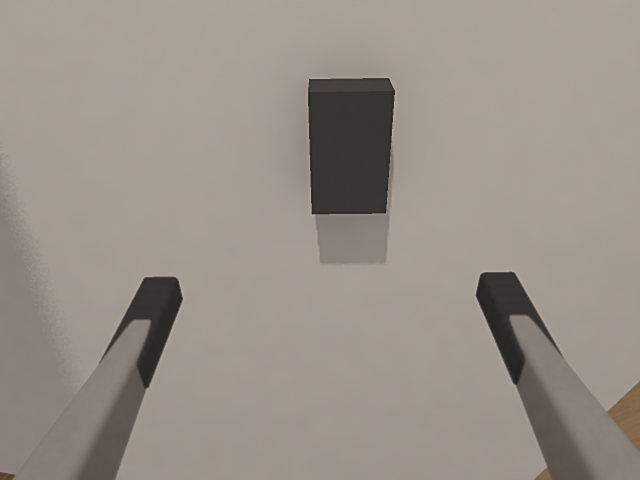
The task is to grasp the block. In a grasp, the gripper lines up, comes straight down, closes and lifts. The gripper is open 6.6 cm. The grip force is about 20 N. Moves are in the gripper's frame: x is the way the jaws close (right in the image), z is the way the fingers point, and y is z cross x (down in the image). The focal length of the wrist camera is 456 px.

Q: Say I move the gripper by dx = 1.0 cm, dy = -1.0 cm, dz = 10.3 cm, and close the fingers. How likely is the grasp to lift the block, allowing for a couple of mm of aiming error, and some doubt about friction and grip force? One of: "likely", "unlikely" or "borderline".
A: likely

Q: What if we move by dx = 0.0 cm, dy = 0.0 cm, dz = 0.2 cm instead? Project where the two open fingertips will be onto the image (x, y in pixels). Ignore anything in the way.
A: (183, 283) and (474, 279)

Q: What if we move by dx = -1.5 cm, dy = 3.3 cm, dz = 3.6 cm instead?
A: (182, 296) and (383, 294)
